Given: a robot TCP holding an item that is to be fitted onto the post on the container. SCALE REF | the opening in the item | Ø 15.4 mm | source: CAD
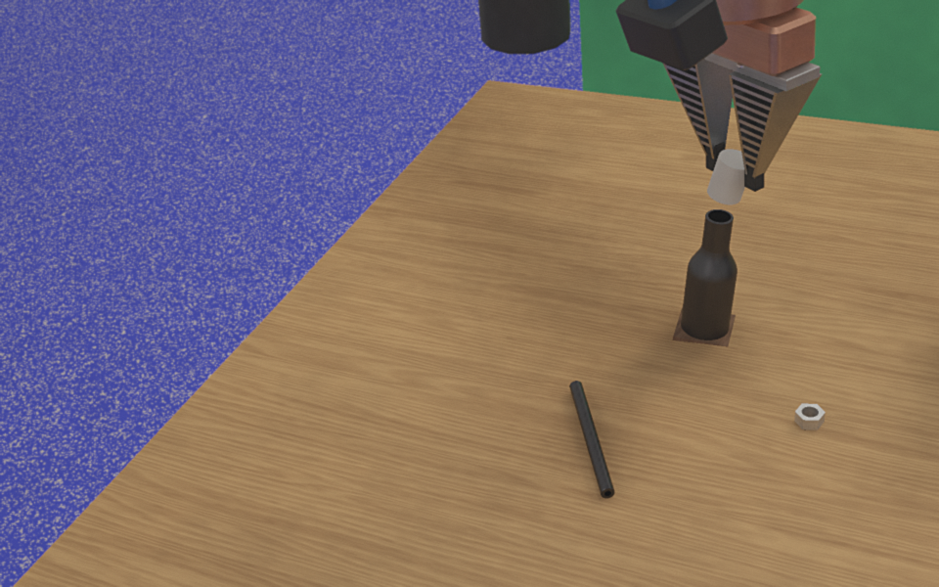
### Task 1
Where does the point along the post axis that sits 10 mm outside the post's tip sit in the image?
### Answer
(721, 200)
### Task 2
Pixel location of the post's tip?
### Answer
(719, 216)
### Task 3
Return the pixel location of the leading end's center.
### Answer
(723, 194)
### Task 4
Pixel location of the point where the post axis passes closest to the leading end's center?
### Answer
(722, 195)
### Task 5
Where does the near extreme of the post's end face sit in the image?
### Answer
(718, 223)
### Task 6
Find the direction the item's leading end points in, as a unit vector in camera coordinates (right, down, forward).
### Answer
[-0.16, 0.75, 0.65]
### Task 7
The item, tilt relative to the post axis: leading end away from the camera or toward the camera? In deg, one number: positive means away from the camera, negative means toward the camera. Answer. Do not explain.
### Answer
+2
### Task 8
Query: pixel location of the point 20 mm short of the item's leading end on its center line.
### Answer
(734, 163)
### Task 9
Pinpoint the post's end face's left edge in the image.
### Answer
(705, 214)
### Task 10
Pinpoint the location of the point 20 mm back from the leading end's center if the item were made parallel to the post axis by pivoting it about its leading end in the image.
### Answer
(728, 161)
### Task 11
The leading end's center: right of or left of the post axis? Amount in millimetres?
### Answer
Right, 0.7 mm
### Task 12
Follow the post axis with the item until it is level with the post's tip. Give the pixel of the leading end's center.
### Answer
(721, 215)
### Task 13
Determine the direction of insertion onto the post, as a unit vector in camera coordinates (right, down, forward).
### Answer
[0.00, 0.80, 0.59]
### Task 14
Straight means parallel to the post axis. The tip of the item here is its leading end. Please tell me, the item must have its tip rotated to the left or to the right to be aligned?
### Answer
To the right.
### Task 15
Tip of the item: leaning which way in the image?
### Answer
Left
